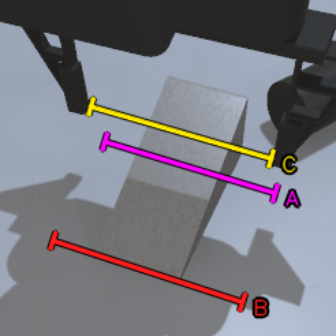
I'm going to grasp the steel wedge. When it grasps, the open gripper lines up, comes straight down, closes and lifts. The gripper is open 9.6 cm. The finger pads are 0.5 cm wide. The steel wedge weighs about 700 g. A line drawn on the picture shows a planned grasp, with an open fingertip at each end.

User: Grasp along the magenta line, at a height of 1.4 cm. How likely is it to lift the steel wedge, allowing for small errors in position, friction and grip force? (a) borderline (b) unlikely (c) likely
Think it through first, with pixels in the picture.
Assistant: Open fingertips: (104, 141) and (275, 193)
Way in: clear.
The fingers overlap it by 1.5 cm from their tips.
Width at the pads: 4.4 cm
Once gripped, the pads press on it head-on.
Weight: about 700 g
Center of mass: (183, 165), 0.2 cm horizontally from the middle of where it's gripped
The pads can hold that.
Answer: c
